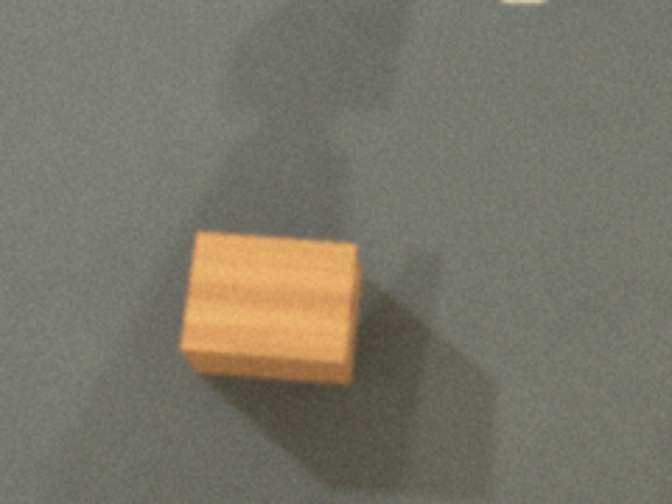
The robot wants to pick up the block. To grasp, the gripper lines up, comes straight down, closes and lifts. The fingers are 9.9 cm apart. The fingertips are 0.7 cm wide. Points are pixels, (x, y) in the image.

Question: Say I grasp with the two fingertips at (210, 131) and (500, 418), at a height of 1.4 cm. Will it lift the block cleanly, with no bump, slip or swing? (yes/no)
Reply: no
